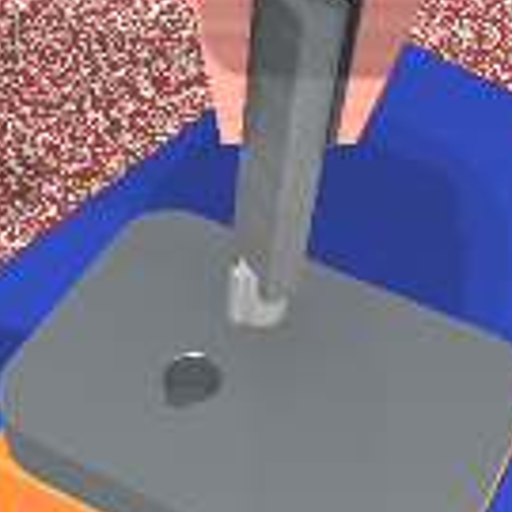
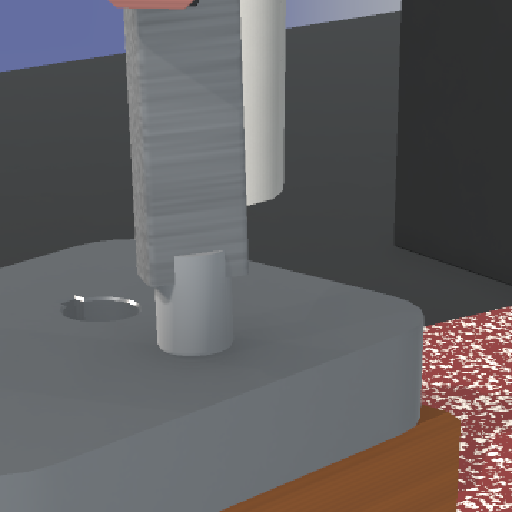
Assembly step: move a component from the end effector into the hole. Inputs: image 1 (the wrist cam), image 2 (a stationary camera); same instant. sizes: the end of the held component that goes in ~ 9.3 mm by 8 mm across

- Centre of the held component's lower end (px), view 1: (259,307)
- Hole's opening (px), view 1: (191,377)
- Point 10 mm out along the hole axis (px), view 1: (193,334)
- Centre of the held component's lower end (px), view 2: (195,344)
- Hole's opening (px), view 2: (100,309)
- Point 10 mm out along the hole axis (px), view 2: (98,223)
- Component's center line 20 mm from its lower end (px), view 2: (187,160)
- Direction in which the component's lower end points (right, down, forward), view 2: [0.08, 0.93, 0.35]
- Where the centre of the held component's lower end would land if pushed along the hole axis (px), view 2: (195,346)
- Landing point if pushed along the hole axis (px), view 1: (259,308)

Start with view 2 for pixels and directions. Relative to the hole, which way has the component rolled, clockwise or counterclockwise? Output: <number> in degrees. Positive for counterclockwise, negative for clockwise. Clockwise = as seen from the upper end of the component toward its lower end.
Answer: -31

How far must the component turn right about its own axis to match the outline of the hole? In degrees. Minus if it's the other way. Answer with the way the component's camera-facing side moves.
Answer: 31

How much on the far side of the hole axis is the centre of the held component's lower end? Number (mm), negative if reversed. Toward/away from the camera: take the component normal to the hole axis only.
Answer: -13.7

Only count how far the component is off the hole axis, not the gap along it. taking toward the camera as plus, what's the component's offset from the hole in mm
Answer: +13.7 mm

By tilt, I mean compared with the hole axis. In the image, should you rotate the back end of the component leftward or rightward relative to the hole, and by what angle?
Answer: Rightward, 2°

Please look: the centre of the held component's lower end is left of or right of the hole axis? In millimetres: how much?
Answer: 10.3 mm right

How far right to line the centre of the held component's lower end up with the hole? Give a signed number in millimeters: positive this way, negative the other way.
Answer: -10.3
